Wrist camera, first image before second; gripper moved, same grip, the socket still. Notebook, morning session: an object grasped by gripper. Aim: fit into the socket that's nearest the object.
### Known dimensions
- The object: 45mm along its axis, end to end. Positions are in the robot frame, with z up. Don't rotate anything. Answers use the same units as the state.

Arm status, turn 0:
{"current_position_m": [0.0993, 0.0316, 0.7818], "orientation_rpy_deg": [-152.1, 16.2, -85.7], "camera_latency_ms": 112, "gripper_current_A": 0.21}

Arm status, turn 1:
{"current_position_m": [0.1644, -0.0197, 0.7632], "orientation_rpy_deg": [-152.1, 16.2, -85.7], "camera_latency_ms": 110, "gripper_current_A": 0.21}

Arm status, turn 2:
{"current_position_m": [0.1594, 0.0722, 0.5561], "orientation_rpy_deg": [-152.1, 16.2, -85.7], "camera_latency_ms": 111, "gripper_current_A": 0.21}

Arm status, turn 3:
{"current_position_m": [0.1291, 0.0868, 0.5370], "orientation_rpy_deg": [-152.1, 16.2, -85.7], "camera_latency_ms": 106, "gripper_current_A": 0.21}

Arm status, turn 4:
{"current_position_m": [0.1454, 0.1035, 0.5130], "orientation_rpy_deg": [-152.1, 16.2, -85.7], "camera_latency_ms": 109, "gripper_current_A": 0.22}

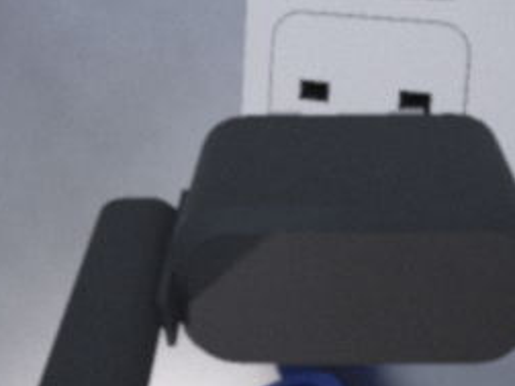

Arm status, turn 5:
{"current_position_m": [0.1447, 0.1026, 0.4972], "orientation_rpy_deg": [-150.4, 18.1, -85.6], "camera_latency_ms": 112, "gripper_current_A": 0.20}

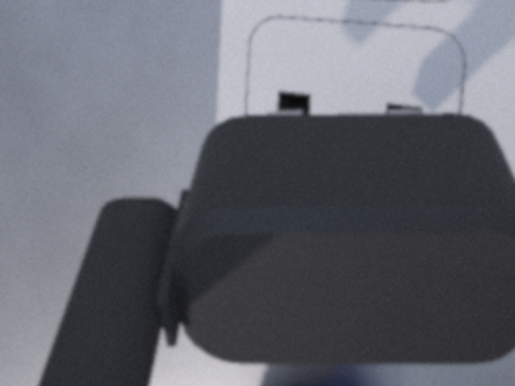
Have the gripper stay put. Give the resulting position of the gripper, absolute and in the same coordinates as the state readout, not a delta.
[0.1447, 0.1026, 0.4972]
